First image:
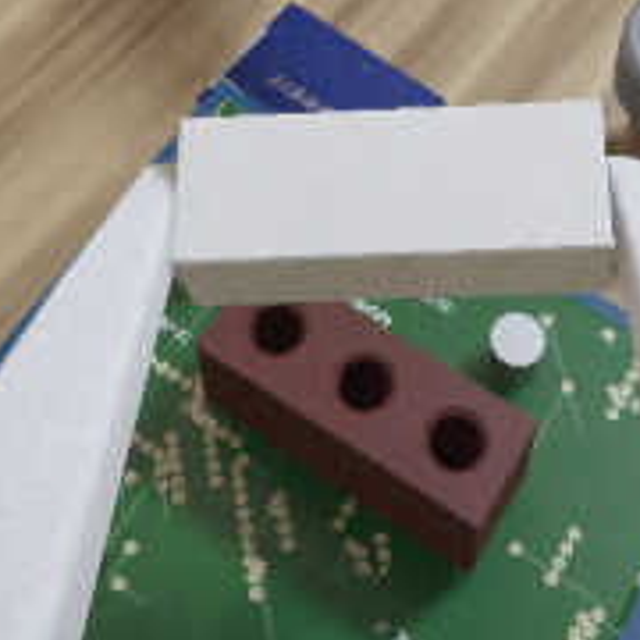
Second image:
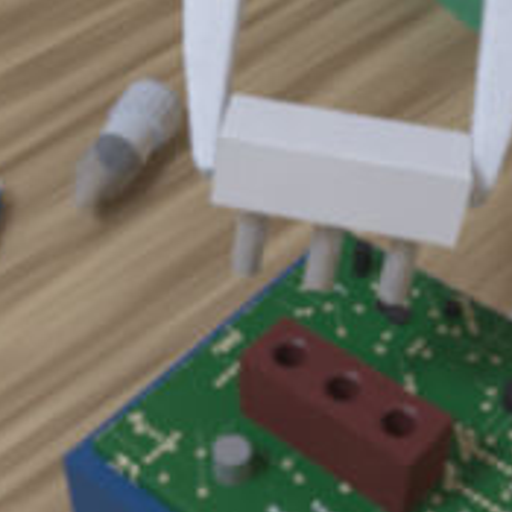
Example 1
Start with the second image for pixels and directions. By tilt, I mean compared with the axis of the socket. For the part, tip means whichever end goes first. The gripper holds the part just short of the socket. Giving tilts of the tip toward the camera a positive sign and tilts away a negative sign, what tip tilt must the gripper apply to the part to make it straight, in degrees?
-8.6°
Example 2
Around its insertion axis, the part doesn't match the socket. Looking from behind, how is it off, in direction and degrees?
Counter-clockwise by 32.1°
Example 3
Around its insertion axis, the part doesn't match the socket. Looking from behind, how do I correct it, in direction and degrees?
Clockwise by 32.1°
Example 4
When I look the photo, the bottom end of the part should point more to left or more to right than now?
right
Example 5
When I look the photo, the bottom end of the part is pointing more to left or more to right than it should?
left
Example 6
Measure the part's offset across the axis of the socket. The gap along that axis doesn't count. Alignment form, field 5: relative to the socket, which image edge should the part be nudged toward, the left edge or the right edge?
Right edge
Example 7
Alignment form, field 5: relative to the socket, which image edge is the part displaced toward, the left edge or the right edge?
Left edge
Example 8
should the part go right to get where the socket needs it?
yes
